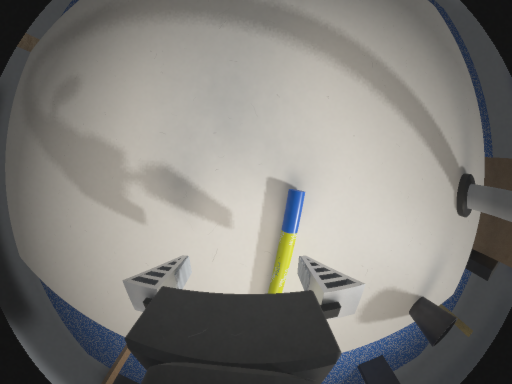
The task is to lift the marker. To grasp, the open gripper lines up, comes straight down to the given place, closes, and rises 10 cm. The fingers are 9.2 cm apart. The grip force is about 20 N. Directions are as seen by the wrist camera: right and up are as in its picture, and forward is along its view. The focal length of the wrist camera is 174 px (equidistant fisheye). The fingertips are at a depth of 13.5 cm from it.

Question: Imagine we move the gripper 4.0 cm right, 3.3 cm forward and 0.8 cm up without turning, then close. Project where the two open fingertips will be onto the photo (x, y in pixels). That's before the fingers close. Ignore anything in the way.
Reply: (238, 246) and (327, 242)

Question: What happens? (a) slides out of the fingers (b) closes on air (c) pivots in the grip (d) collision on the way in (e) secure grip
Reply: e

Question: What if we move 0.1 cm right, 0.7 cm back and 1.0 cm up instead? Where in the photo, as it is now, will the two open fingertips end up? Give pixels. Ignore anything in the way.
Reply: (188, 256) and (302, 256)

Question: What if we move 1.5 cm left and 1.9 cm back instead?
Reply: (166, 270) and (284, 275)
